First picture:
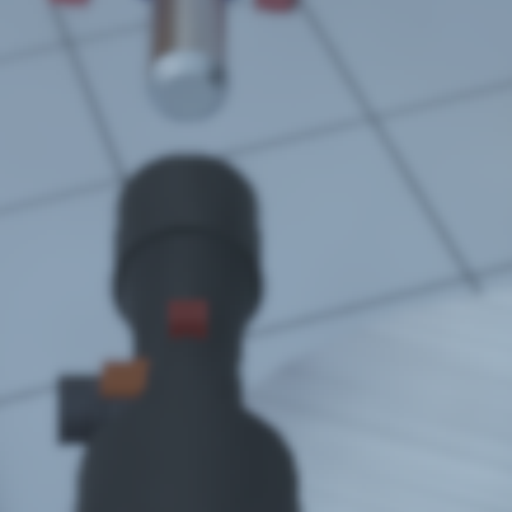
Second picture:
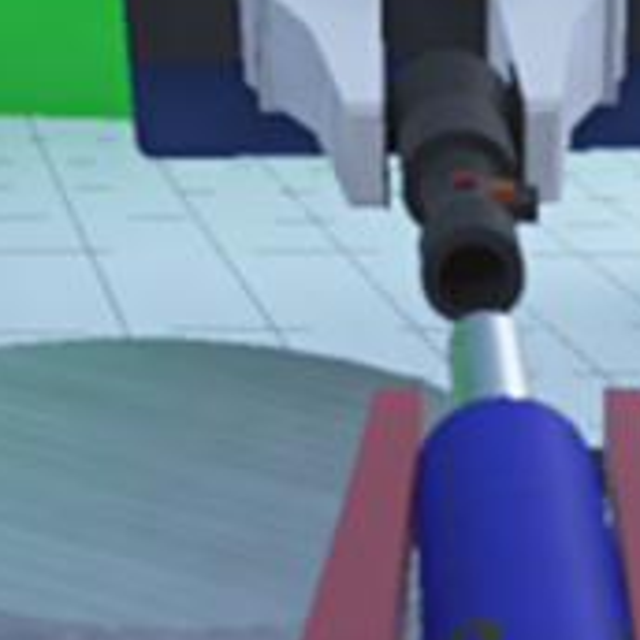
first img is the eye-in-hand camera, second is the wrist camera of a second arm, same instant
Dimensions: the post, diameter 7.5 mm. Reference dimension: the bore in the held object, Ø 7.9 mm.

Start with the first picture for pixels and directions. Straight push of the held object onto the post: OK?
Yes. It's lined up and straight, so push it straight on.
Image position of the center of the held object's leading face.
(187, 211)
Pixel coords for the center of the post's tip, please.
(187, 95)
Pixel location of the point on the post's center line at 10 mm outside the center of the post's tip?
(187, 155)
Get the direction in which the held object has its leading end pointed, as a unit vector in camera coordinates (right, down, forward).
[0.00, -0.49, 0.87]
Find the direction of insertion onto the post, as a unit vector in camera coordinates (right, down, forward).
[0.00, -0.49, 0.87]
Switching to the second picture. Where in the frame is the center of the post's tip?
(483, 342)
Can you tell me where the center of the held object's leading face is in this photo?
(473, 277)
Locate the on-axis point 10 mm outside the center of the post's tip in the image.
(477, 306)
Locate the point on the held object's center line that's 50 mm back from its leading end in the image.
(454, 147)
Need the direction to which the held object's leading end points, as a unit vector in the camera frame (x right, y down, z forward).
[0.07, 0.42, -0.90]
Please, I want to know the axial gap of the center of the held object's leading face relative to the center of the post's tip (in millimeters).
18 mm
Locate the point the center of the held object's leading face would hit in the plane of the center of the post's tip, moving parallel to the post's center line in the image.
(483, 342)
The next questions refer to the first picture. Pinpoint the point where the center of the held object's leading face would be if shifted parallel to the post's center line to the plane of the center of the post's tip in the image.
(187, 95)
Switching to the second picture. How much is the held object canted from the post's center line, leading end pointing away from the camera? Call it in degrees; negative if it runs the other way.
0
